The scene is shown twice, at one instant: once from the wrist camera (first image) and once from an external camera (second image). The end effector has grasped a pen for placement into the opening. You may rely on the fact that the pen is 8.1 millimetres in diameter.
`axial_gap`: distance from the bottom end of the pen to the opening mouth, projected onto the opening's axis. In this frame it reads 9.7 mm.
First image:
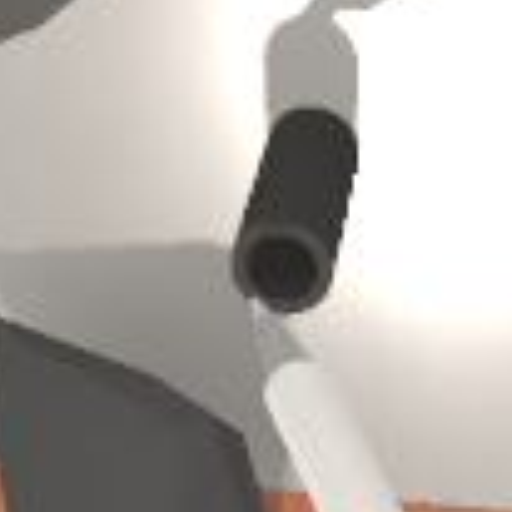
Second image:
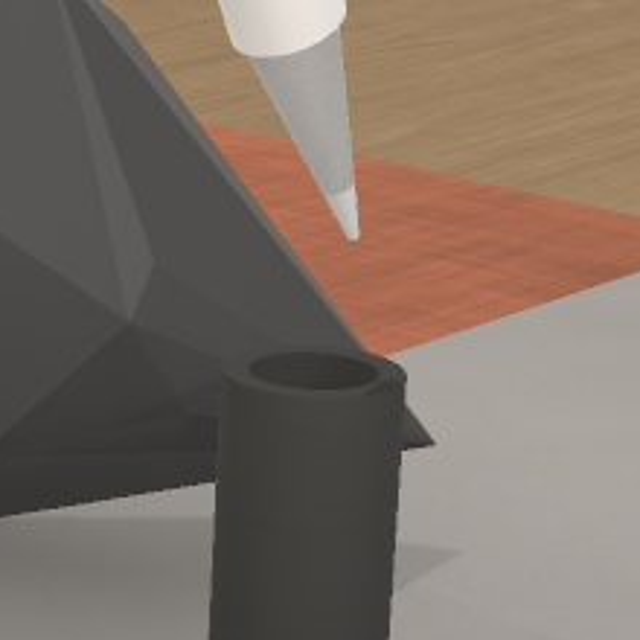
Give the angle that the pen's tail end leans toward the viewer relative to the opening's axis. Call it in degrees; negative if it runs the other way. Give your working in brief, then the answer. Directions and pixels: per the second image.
If it were straight, the pen would be seen about 76° from end-on
It's seen about 58° from end-on
Its tail end leans 76 - 58 = 18° toward the viewer, so its leading end points away from the viewer
Answer: 18

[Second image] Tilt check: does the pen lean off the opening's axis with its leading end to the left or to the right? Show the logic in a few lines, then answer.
Leading end at (353, 237)
10 mm back along its center line: (317, 118)
If it were straight, that would be at (362, 96)
The difference has a component of 43.4 px to the left
At about 14.45 px/mm, that's 43.4 / 14.45 = 3.0 mm
Its tail end leans asin(3.0 / 10) = 17° that way, so its leading end points to the right
Answer: Right
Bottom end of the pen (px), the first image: (254, 299)
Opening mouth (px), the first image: (281, 268)
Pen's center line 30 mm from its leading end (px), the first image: (332, 456)
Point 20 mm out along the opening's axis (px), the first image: (257, 358)
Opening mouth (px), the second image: (314, 370)
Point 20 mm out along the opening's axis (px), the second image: (330, 93)
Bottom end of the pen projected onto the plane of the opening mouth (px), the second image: (345, 369)
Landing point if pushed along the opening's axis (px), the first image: (266, 258)
